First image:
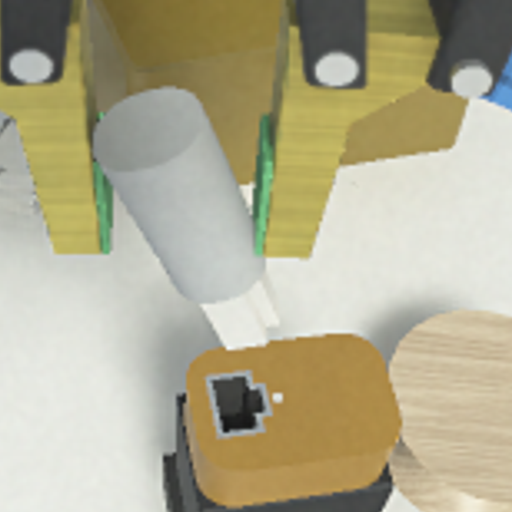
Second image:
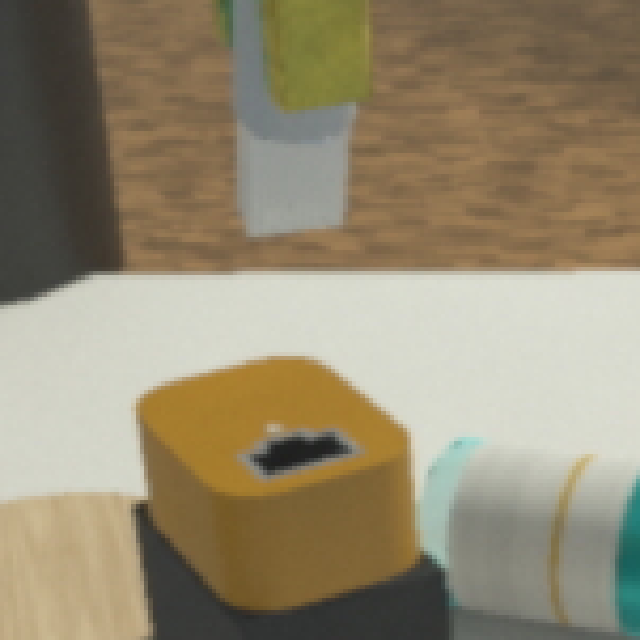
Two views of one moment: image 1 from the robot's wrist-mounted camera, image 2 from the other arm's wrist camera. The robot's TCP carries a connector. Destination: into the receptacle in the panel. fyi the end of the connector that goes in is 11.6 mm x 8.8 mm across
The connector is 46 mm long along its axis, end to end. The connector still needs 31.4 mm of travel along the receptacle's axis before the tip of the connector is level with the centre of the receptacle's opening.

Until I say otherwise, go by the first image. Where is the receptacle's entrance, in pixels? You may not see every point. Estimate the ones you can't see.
(234, 403)
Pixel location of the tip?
(246, 317)
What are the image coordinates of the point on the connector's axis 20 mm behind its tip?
(209, 246)
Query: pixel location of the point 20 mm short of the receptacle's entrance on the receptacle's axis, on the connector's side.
(241, 346)
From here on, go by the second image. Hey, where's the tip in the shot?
(289, 216)
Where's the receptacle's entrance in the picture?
(300, 454)
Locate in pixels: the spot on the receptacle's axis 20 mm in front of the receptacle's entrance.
(284, 307)
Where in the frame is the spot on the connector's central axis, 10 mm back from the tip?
(292, 146)
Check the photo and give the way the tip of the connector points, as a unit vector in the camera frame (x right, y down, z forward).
[-0.03, 0.67, 0.74]
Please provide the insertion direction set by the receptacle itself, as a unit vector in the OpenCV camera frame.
[0.10, 0.86, 0.50]
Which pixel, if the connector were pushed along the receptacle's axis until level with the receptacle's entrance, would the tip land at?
(314, 451)
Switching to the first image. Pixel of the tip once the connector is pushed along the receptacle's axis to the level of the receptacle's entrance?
(234, 412)
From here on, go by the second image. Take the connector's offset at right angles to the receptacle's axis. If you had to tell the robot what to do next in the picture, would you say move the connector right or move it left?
I'd say move it left.
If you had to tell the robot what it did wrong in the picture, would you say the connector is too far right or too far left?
I'd say it's too far right.
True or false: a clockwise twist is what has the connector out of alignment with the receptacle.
True
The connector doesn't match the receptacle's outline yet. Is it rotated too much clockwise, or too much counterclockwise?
It's rotated too much clockwise.
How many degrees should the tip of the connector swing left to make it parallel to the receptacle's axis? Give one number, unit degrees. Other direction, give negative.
-7
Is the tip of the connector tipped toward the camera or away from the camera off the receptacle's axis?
Away
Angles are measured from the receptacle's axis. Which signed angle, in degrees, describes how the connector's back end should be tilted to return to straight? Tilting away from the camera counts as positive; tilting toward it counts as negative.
+18°
